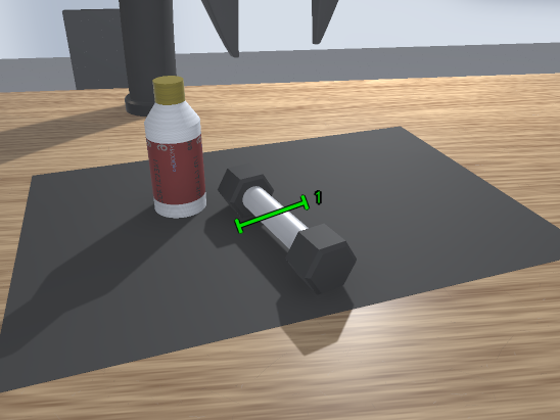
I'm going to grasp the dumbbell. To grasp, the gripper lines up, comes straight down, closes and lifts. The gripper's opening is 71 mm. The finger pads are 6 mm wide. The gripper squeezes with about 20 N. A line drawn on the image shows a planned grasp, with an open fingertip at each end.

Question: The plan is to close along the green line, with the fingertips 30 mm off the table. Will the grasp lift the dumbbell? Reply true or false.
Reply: false
